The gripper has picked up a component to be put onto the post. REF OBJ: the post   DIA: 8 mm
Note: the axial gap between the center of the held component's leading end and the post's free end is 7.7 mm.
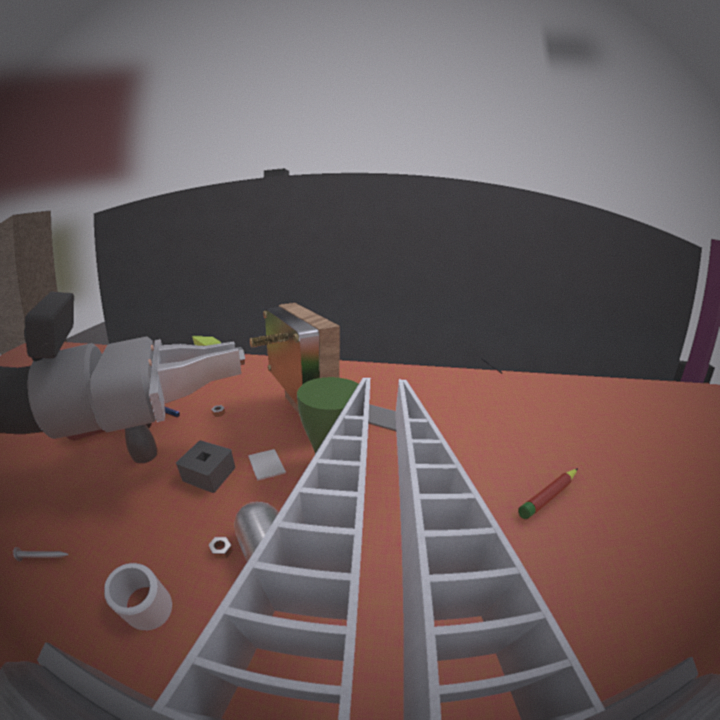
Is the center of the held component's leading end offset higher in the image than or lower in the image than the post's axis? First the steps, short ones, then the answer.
Leading end at (243, 355), post at (250, 342)
Gap along the axis ≈ 7.7 mm
Pushed straight on, it lands at (252, 353)
Its miss has a component of 11.1 px toward the bottom of the picture
Scale that way ≈ 1.23 px/mm
Offset = 11.1 / 1.23 = 9.0 mm
Answer: Lower
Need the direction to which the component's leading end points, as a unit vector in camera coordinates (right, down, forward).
[0.83, -0.19, 0.52]
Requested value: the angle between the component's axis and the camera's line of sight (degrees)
79°
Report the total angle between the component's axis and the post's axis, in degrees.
2°
